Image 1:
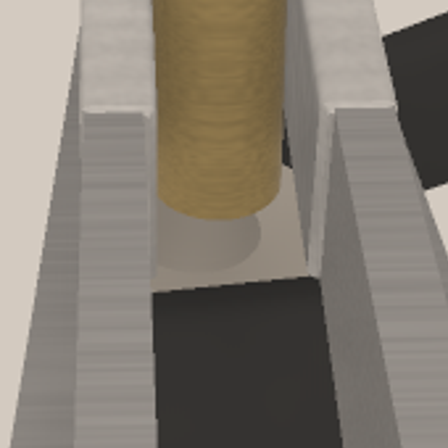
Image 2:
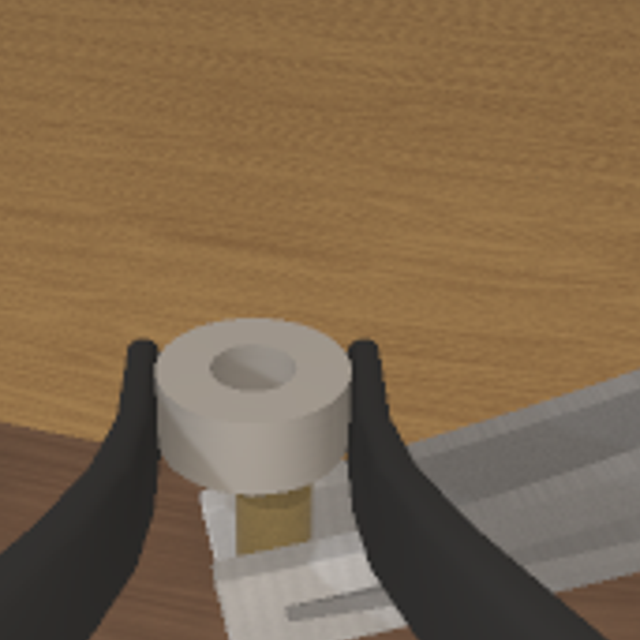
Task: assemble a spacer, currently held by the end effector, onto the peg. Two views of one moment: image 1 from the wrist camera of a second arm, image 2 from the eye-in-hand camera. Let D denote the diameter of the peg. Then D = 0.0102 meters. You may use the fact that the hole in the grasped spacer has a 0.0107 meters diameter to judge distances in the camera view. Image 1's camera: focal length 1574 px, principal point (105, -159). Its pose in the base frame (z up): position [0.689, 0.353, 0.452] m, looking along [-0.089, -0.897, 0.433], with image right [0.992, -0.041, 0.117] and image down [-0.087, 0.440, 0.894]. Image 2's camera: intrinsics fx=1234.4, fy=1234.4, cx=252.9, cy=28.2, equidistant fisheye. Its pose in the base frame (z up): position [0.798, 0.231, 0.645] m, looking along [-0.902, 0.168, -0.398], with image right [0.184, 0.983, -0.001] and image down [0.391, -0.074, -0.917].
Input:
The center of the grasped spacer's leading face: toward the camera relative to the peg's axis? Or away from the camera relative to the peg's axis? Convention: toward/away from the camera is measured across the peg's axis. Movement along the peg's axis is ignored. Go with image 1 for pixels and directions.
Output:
away
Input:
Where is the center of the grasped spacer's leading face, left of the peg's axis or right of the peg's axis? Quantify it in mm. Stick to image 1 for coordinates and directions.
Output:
left, 2 mm
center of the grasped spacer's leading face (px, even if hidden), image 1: (195, 229)
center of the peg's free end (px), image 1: (215, 178)
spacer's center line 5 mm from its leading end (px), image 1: (194, 277)
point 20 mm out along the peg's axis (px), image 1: (213, 372)
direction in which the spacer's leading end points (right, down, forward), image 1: [-0.01, -0.91, -0.42]
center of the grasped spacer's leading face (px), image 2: (253, 438)
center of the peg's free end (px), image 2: (273, 485)
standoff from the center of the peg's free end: 7 mm
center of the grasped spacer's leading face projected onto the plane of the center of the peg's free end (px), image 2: (253, 480)
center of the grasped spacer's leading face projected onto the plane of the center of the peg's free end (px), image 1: (195, 159)
